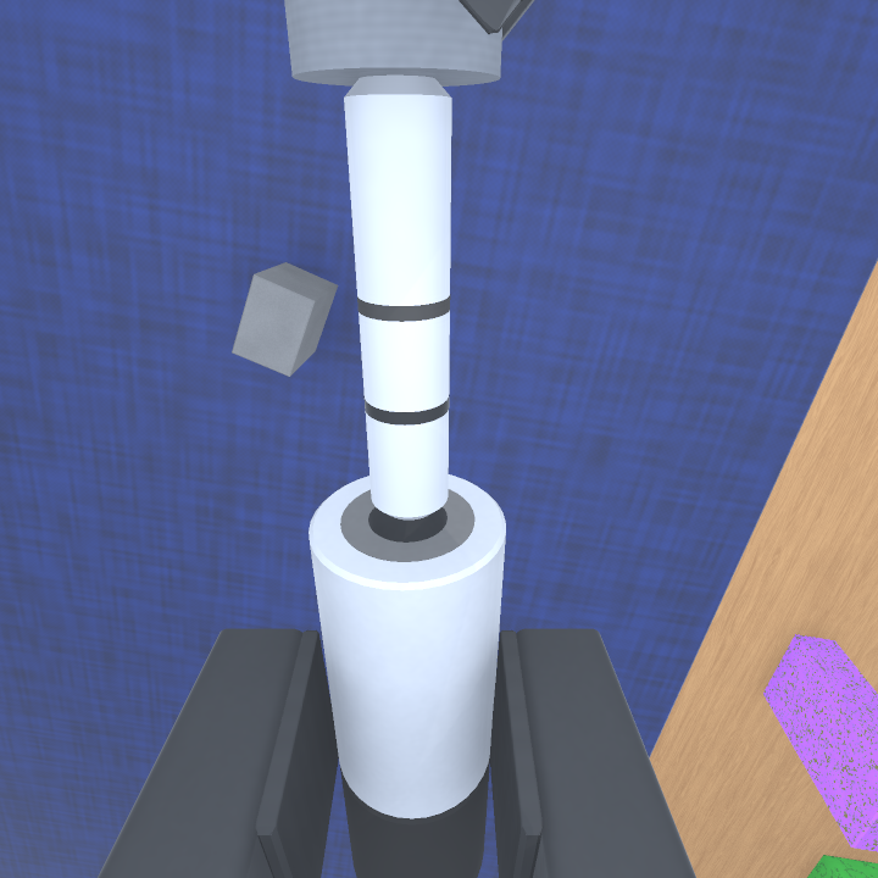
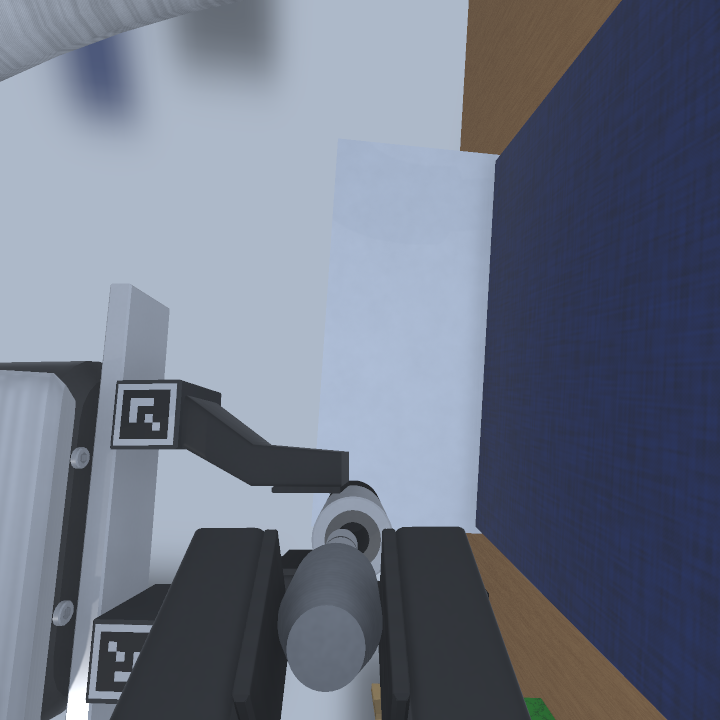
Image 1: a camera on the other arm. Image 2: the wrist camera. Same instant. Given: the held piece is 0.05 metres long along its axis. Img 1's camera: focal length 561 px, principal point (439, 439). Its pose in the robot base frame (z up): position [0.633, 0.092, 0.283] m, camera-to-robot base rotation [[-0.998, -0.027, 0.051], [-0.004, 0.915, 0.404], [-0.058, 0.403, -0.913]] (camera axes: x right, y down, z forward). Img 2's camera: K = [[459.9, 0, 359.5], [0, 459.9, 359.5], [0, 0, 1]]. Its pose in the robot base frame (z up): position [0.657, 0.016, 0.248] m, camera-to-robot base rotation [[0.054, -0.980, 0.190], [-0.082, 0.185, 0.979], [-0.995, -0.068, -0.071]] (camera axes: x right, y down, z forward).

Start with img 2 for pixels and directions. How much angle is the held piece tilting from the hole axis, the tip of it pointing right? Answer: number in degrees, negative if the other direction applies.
0.2
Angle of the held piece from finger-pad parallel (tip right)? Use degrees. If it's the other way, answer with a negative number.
0.3
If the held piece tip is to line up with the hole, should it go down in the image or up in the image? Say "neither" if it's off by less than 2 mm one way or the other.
neither
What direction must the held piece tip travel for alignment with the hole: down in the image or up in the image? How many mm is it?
0 mm
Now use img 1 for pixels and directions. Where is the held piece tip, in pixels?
(410, 504)
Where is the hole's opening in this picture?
(408, 517)
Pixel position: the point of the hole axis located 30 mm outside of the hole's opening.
(395, 137)
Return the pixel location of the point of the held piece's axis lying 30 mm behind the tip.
(397, 79)
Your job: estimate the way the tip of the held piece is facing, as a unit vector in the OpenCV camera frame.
[0.00, 0.88, 0.47]
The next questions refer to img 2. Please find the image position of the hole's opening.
(352, 539)
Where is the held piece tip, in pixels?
(342, 544)
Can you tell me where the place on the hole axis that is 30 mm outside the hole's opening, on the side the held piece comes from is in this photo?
(351, 578)
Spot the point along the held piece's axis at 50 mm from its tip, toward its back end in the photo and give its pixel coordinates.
(326, 647)
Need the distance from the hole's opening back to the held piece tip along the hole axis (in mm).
3 mm
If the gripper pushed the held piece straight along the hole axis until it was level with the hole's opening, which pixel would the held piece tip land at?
(342, 541)
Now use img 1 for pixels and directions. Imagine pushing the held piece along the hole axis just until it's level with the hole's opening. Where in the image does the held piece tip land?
(410, 532)
